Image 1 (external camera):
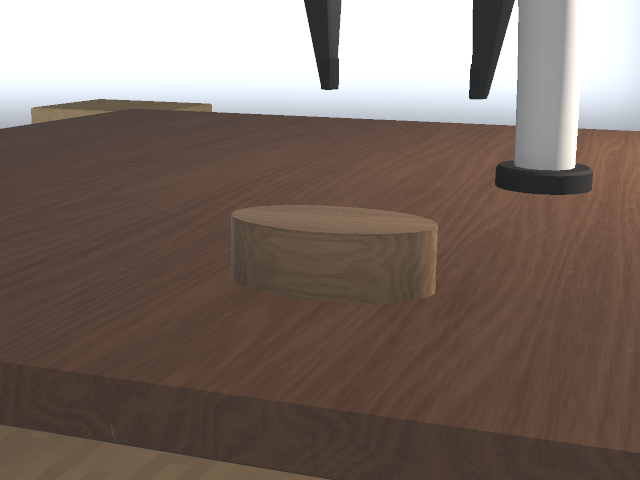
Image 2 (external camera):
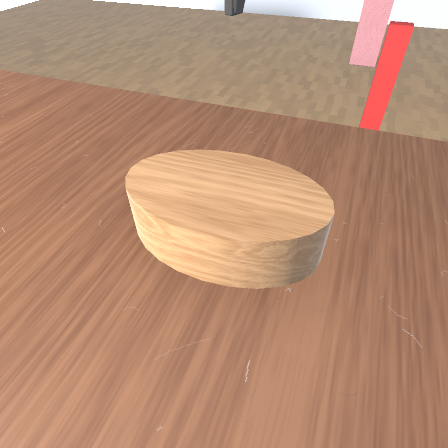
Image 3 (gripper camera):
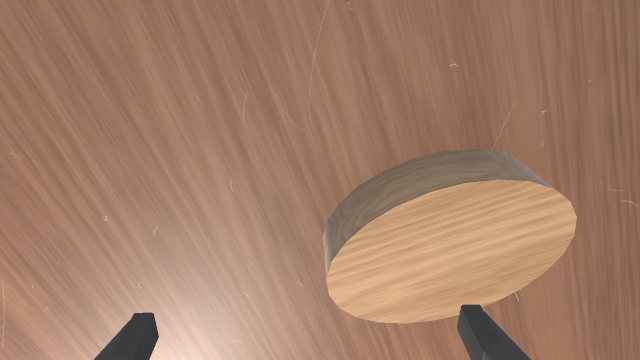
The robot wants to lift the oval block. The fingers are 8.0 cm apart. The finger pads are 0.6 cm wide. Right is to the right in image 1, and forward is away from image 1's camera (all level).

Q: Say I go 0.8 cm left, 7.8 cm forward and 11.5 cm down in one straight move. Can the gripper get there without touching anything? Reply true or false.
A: false
